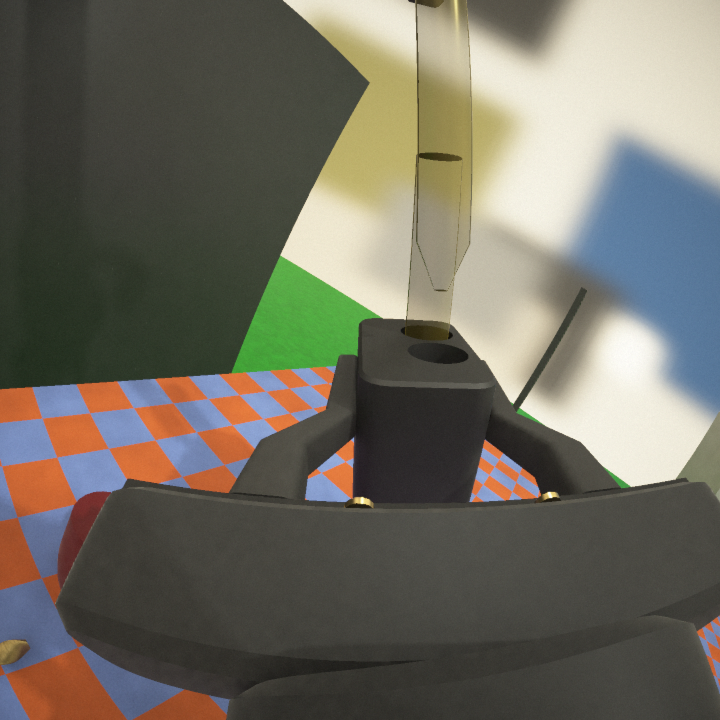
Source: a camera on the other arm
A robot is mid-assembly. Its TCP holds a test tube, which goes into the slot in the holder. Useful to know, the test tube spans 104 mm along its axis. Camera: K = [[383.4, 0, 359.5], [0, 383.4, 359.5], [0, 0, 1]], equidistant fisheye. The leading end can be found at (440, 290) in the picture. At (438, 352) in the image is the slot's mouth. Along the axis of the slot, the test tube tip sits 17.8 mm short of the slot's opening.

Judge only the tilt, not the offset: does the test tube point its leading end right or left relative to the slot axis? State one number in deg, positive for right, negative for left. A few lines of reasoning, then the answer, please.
Leading end at (440, 290)
50 mm back along its center line: (444, 109)
If it were straight, that would be at (451, 109)
The difference has a component of 7.0 px left
At about 3.78 px/mm, that's 7.0 / 3.78 = 1.9 mm
Its rear end leans asin(1.9 / 50) = 2° that way, so its leading end points right
Answer: 2
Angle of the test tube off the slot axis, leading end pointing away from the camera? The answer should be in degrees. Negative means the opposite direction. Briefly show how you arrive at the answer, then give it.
If it were straight, the test tube would be seen about 81° from end-on
It's seen about 81° from end-on
Its rear end leans 81 - 81 = 0°
Answer: 0
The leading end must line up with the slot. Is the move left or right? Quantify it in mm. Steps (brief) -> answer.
Leading end at (440, 290), slot at (438, 352)
Gap along the axis ≈ 17.8 mm
Pushed straight in, it lands at (434, 352)
Its miss has a component of 3.7 px left
Scale that way ≈ 3.49 px/mm
Offset = 3.7 / 3.49 = 1.1 mm
Answer: Right, 1.1 mm
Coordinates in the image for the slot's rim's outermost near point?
(437, 363)
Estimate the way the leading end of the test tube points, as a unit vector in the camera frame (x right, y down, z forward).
[-0.01, 0.94, 0.34]
